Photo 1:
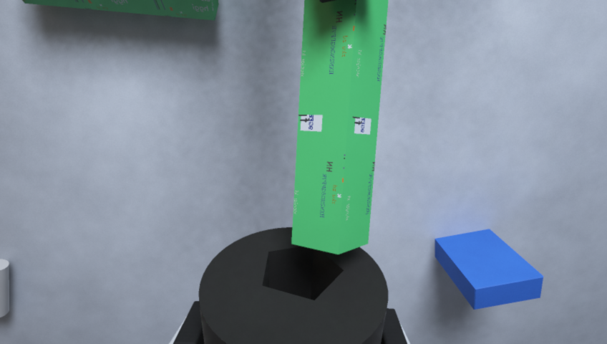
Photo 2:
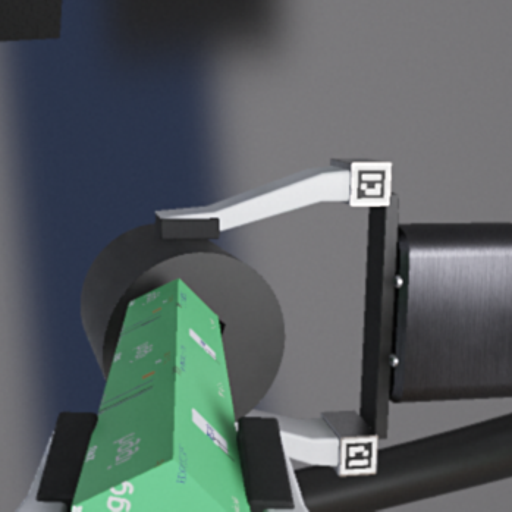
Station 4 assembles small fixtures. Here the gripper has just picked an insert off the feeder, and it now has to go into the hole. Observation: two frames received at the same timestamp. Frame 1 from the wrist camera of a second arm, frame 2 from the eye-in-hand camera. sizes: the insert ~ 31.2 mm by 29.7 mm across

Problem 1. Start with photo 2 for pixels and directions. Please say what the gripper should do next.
Tilt the insert's back end 17° right, pivoting on its tip. Roll it 8° counterclockwise, as seen from its back end. Shift the insert 7.2 mm right and 10.8 mm down in the image. Then slide it straight in.
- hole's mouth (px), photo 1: (300, 268)
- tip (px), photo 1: (327, 239)
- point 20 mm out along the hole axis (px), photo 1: (302, 226)
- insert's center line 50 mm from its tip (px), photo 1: (335, 116)
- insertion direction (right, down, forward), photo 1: [-0.03, 0.92, 0.40]
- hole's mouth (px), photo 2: (183, 341)
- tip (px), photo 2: (171, 323)
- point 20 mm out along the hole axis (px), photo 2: (200, 362)
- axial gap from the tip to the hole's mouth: 9.3 mm
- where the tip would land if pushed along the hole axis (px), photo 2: (164, 314)
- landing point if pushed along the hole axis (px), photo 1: (326, 257)
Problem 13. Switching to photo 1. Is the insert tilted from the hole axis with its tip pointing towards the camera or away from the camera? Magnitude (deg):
towards, 17°
